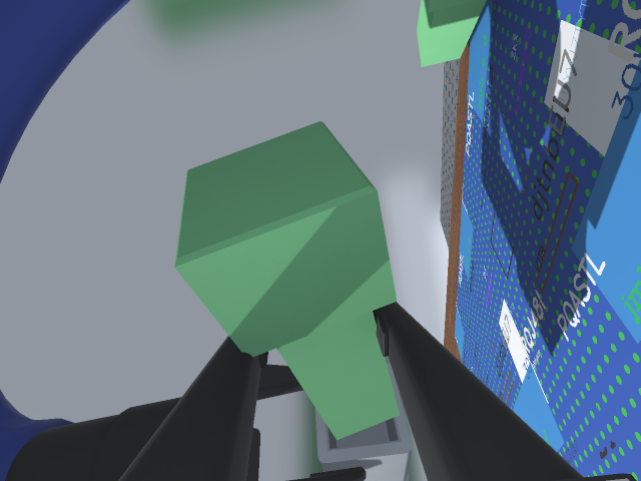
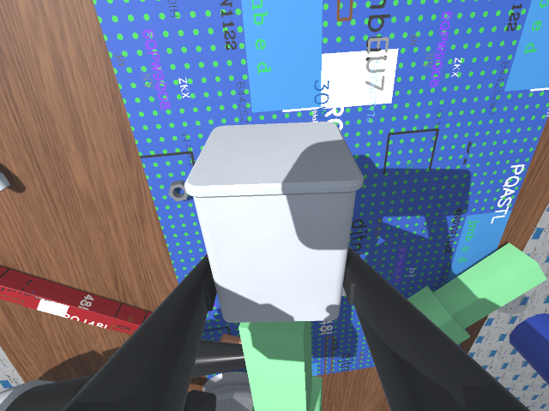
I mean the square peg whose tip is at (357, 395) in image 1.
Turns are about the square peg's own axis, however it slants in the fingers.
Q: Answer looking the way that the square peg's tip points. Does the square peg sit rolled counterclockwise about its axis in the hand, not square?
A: Yes
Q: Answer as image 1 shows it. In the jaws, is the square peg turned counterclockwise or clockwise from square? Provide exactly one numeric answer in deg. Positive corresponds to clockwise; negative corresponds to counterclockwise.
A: -11
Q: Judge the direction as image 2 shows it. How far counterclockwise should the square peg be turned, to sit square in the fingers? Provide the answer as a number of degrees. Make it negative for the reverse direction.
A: 11
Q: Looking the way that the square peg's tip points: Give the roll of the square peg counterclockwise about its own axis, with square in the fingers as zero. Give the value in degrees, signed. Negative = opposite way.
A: 11
